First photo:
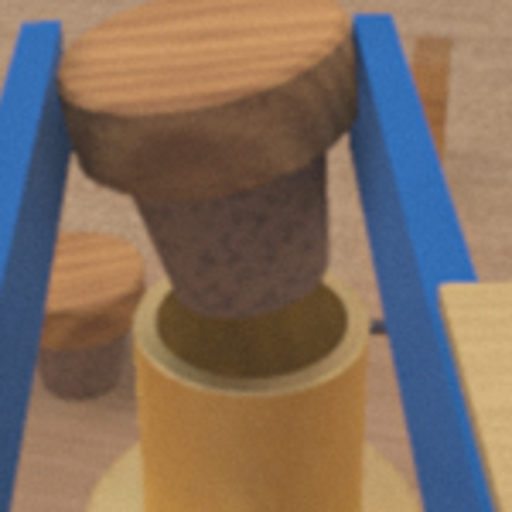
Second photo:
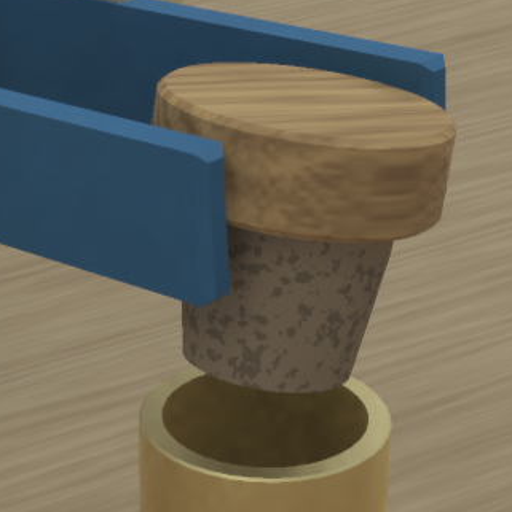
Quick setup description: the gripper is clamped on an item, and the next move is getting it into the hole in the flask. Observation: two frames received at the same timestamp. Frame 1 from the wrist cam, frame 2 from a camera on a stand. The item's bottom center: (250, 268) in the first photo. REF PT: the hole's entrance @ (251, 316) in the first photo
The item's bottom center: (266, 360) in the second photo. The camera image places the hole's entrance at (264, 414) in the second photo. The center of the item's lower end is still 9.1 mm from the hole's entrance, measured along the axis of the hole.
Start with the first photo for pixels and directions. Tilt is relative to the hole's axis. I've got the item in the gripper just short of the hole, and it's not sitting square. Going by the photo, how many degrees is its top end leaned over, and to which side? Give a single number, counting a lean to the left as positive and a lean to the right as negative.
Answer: 10.6°

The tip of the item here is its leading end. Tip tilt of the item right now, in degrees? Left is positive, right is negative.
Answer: -10.6°

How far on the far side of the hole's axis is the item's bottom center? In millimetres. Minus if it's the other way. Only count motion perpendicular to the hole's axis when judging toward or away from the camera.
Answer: -0.1
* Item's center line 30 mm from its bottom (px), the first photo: (211, 97)
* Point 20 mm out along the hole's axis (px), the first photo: (251, 207)
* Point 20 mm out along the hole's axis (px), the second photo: (268, 294)
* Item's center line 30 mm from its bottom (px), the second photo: (297, 164)
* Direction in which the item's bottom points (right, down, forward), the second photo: [-0.12, 0.94, 0.33]
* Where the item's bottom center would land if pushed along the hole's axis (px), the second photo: (265, 414)
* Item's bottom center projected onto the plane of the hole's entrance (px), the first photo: (251, 316)
